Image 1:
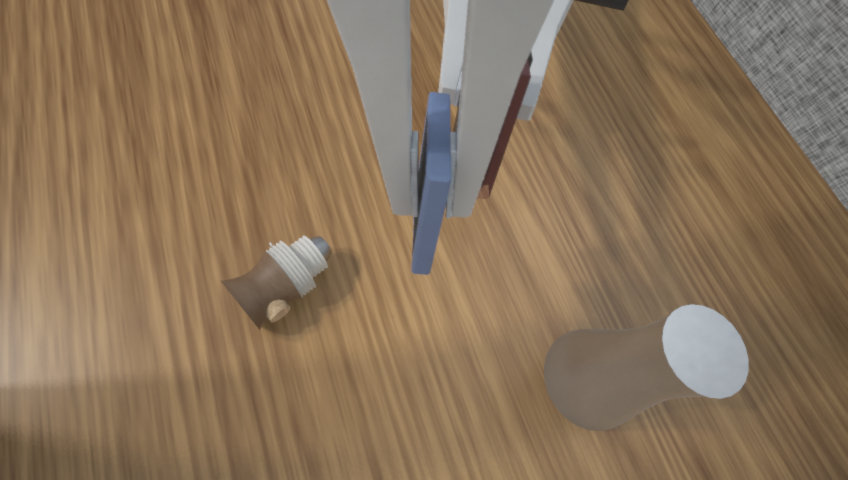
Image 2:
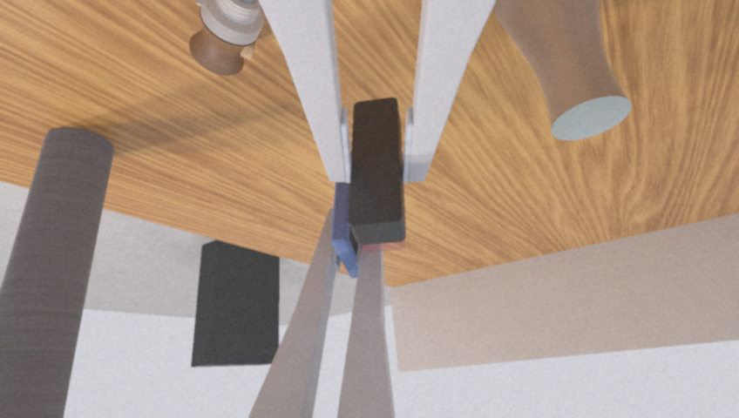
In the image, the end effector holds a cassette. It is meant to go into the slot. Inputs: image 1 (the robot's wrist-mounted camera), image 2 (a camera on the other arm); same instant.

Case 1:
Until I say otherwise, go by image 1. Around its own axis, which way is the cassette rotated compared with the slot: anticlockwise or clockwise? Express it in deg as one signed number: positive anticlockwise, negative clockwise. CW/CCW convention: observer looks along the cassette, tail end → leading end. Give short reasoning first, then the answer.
Across its leading end, its midline runs from [423, 149] to [436, 150]
Matched to the slot, that would run from [423, 149] to [436, 150]
So it's rolled about 0°
=> 0
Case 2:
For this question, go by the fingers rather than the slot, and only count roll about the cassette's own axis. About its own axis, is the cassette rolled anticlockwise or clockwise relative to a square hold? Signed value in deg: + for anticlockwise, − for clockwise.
-6
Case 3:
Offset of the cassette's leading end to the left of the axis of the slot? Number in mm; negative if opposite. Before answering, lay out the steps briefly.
Leading end at [430, 149], slot at [485, 144]
Gap along the axis ≈ 2.6 mm
Pushed straight in, it lands at [430, 145]
Its miss has a component of 55.0 px to the left
Scale that way ≈ 2.69 px/mm
Offset = 55.0 / 2.69 = 20.4 mm
=> +20.4
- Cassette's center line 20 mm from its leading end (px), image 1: [429, 190]
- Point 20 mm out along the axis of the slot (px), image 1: [488, 184]
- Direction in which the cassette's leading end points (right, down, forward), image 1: [0.02, -0.81, 0.58]
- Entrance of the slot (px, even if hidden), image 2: [383, 190]
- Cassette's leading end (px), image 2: [341, 192]
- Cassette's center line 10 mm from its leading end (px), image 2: [346, 204]
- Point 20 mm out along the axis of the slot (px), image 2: [390, 214]
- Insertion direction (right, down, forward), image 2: [-0.18, -0.55, -0.81]
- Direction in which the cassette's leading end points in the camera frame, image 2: [-0.19, -0.55, -0.81]
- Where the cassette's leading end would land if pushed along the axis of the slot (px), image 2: [339, 188]
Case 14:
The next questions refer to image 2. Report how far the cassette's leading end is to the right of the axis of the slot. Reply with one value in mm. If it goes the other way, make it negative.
-18.6
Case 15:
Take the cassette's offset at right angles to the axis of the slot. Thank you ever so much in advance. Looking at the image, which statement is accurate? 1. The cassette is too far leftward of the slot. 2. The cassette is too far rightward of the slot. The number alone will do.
1
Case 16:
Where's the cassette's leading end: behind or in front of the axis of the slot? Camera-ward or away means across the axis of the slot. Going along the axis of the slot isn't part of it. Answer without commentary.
Behind
